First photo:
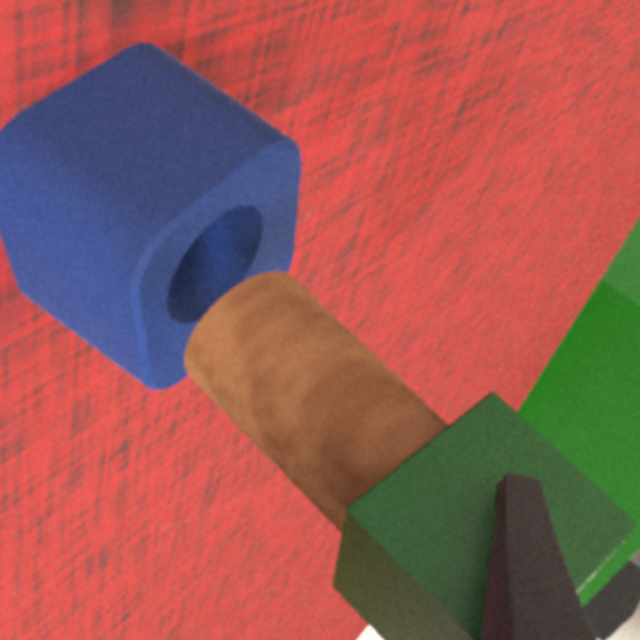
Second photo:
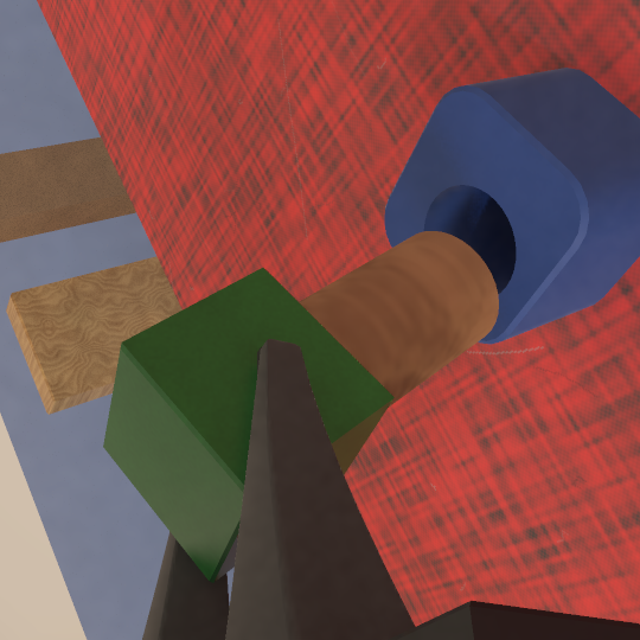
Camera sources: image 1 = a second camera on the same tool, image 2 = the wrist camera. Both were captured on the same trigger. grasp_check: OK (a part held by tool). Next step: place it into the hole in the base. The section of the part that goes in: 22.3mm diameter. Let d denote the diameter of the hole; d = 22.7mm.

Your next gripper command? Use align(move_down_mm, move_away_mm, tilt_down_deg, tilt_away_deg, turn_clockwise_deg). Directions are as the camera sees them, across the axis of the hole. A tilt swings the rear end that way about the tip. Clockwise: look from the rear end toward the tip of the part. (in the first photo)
align(-5.5, 4.3, -8, 7, 0)
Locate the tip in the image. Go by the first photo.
(243, 328)
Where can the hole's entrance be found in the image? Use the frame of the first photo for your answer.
(217, 266)
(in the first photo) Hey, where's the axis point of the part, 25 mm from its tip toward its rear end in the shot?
(352, 435)
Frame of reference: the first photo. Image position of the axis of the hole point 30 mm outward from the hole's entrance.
(364, 372)
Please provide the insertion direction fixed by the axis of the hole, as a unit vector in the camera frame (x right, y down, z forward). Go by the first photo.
[-0.81, -0.58, 0.10]
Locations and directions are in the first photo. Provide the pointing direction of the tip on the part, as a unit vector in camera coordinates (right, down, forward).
[-0.70, -0.67, 0.23]
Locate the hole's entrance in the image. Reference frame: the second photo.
(467, 244)
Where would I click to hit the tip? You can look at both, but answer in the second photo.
(444, 288)
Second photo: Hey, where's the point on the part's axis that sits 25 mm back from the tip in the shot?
(353, 348)
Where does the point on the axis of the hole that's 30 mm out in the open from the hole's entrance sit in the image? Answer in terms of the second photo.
(346, 281)
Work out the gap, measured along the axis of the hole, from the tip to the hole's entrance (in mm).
11.4
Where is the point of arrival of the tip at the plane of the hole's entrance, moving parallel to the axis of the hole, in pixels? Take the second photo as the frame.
(487, 273)
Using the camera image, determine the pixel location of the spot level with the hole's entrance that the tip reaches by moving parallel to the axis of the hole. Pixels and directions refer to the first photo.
(186, 286)
